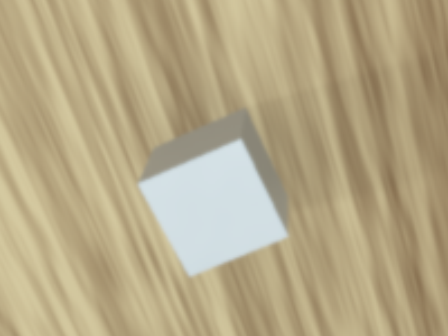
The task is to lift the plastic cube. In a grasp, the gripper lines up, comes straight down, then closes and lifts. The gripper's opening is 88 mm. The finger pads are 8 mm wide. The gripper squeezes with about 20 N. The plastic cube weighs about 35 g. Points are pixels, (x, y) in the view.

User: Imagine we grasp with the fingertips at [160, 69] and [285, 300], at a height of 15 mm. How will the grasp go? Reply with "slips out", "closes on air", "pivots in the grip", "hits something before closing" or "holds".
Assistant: holds
